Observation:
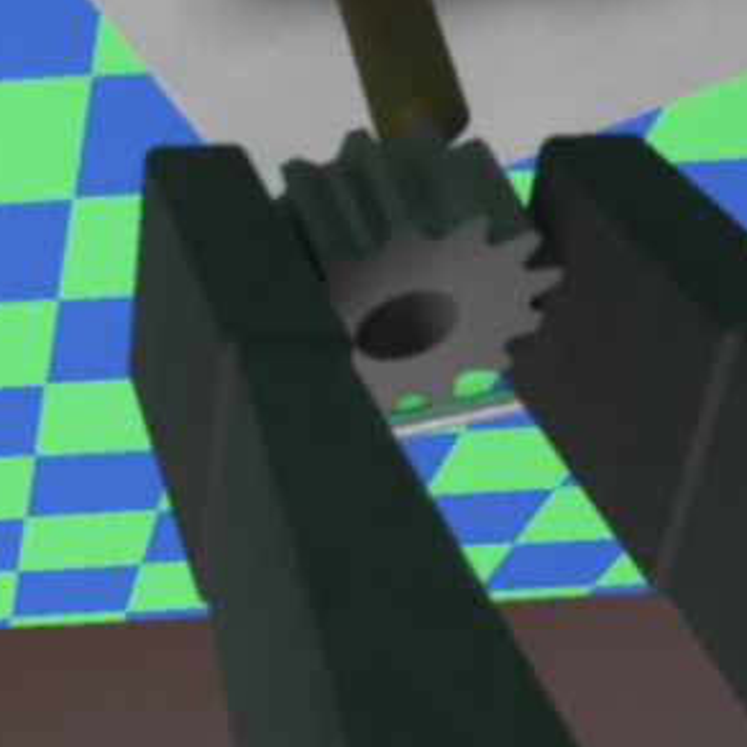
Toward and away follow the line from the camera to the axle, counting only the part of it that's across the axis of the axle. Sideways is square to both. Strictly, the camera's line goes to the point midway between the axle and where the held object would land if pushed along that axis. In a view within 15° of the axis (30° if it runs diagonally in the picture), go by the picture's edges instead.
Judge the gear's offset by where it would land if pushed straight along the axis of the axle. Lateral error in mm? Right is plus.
-6.6 mm

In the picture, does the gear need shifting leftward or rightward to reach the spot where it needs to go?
It needs shifting rightward.

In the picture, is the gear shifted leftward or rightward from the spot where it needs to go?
It's shifted leftward.

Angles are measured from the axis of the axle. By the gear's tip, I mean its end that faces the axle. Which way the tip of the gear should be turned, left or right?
It should be turned to the right.

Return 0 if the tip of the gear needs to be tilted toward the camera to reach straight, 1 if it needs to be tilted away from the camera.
0
